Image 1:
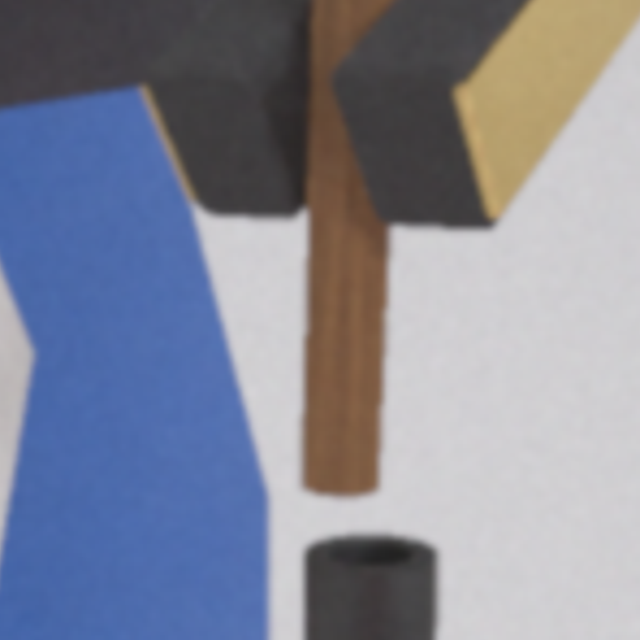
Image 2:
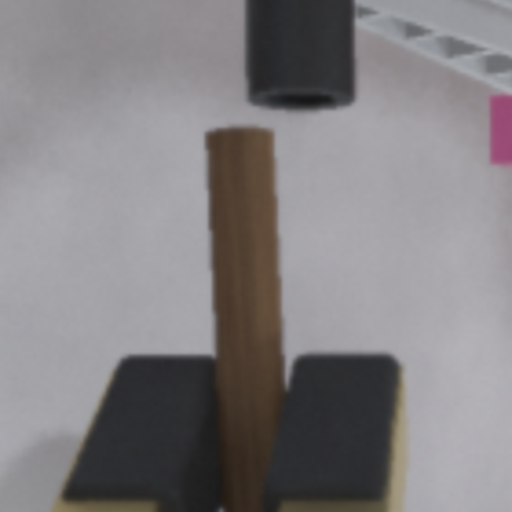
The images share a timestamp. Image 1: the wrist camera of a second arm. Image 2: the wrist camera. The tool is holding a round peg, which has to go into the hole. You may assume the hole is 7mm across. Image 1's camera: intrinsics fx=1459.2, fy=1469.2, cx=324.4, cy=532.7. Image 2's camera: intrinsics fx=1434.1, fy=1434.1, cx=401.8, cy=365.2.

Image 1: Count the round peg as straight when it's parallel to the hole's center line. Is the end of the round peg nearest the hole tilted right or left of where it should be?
left
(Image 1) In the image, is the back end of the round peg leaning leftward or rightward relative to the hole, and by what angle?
Rightward, 2°
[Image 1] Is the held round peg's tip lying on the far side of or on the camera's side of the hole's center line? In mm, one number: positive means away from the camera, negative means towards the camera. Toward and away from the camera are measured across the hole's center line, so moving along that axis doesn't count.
6.2
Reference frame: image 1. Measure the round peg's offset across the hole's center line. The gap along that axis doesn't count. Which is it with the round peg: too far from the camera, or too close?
Too far from the camera, 6.2 mm.
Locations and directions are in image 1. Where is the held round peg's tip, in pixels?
(339, 486)
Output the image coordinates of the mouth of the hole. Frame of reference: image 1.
(371, 552)
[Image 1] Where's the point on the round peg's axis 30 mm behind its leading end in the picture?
(353, 116)
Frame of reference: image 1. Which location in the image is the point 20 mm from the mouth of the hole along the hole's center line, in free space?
(373, 304)
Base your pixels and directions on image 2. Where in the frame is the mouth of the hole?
(301, 100)
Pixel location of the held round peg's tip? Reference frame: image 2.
(239, 132)
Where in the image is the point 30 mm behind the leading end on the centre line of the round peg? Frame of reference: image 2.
(253, 435)
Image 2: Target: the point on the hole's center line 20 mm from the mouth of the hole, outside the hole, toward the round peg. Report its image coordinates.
(302, 297)
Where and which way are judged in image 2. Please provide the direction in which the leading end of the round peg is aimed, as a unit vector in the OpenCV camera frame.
[-0.05, -1.00, 0.02]
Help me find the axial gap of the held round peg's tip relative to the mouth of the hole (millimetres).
3.9 mm
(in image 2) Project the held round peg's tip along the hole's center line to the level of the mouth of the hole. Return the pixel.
(239, 94)
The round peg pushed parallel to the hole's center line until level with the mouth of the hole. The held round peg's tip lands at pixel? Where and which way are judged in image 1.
(339, 530)
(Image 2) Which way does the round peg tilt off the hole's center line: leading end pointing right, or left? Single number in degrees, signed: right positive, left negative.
-2
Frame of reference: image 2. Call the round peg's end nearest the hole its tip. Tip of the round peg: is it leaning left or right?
Left.
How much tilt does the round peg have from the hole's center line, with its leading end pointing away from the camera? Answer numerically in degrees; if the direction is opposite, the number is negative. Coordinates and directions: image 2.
0
